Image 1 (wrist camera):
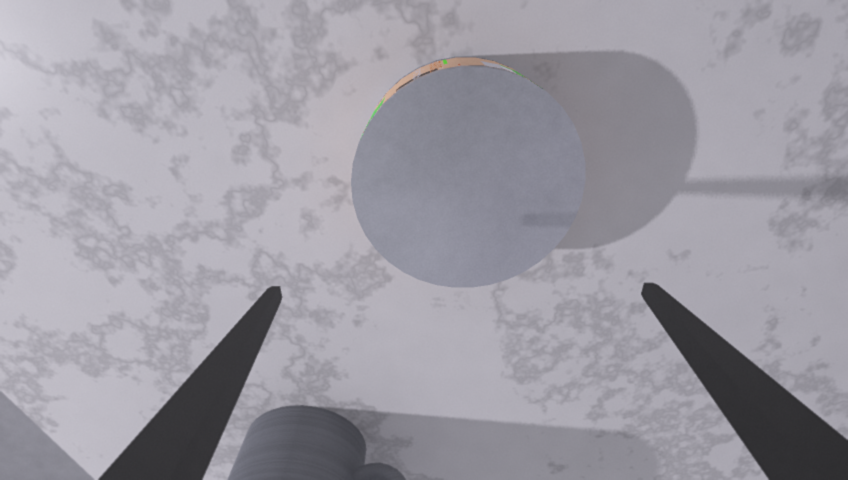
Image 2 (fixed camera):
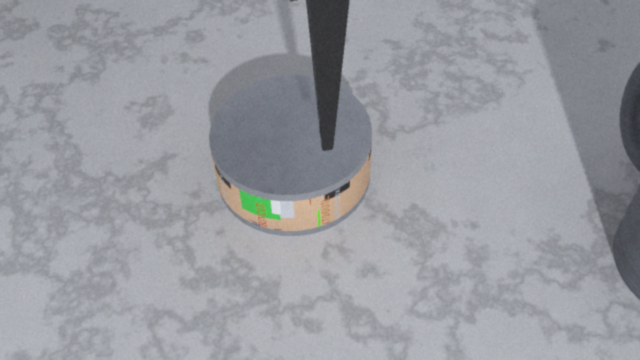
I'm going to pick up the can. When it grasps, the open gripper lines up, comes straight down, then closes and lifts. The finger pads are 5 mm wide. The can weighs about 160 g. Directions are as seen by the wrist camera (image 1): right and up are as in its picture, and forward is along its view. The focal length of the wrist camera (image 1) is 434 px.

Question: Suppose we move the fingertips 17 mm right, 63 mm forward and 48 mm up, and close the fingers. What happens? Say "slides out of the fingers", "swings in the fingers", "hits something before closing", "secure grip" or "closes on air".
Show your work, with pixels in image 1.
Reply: Open fingertips: (370, 161) and (608, 158)
Their height above the table: 4 mm
Way in: a finger hits the can at (362, 192).
Answer: hits something before closing
